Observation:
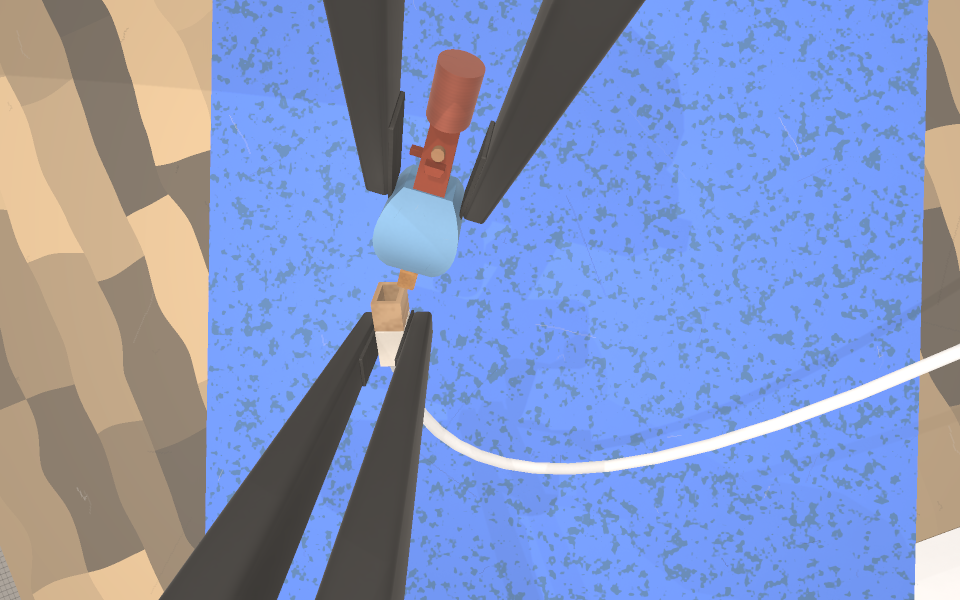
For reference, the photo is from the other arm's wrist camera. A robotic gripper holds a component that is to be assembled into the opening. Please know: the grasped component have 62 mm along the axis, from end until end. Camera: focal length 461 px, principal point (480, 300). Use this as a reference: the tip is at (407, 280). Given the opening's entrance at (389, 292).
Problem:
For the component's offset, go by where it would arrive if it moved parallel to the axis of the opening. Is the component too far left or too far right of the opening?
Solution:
right

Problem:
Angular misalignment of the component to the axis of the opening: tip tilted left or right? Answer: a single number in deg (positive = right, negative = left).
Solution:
-15

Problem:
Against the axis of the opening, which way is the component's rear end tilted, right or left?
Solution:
right

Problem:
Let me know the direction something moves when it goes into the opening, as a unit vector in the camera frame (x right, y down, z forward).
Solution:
[0.01, 0.85, 0.53]

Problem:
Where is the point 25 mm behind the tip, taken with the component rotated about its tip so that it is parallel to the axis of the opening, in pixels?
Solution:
(398, 199)

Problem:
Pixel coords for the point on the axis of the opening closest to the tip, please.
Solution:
(387, 281)

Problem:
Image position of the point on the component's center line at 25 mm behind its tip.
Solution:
(425, 208)

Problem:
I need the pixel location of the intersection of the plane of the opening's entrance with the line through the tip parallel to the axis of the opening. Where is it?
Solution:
(408, 291)

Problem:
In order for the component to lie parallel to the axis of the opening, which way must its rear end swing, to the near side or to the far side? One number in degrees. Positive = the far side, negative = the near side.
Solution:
+11

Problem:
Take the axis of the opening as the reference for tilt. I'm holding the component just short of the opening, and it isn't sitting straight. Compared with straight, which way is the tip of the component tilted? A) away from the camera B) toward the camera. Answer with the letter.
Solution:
A

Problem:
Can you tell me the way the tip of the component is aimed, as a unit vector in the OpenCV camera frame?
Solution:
[-0.29, 0.74, 0.61]

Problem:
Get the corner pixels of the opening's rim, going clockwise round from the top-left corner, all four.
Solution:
(382, 284), (400, 284), (395, 300), (376, 300)
